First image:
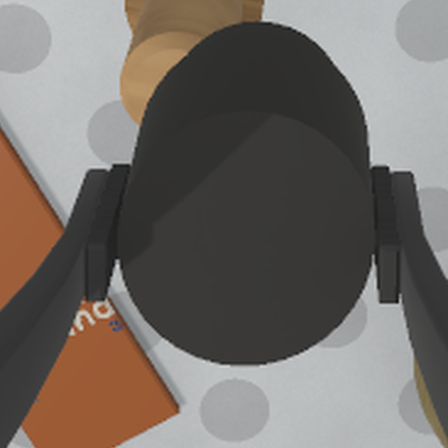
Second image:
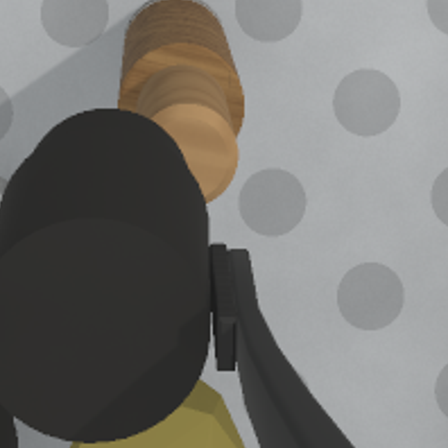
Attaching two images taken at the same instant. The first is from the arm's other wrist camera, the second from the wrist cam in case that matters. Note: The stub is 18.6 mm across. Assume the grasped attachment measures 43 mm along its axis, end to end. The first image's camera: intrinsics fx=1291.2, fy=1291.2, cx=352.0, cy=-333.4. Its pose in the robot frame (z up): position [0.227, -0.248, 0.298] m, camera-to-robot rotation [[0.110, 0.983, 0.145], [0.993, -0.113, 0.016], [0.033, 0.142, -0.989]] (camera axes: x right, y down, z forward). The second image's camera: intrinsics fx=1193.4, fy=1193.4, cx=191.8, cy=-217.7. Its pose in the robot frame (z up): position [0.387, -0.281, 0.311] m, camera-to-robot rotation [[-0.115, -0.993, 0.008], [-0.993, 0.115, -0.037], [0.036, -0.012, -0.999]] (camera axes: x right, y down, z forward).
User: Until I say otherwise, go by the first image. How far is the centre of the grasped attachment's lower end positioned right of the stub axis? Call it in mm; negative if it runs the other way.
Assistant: 13.3
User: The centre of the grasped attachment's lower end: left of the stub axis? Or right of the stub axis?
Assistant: right
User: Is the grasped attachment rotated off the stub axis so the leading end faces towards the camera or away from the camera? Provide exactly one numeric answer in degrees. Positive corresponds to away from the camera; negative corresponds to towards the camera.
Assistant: 7
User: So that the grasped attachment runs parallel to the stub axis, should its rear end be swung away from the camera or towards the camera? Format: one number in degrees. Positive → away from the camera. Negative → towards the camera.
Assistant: 7
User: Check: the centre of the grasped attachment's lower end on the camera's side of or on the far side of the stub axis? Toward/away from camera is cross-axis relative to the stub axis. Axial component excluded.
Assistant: camera's side
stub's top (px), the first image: [174, 91]
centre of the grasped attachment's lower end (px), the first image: [256, 109]
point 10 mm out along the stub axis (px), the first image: [168, 121]
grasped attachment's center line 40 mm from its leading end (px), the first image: [247, 227]
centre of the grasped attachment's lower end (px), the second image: [107, 187]
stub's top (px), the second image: [186, 159]
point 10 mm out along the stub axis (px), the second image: [188, 177]
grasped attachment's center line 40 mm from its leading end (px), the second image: [93, 318]
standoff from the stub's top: 9.8 mm
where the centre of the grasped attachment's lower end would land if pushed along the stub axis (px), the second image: [109, 169]
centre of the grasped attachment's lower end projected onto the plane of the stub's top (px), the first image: [258, 80]
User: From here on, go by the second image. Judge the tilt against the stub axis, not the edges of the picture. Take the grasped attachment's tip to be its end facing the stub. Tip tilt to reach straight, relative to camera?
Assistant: 7° away from the camera.
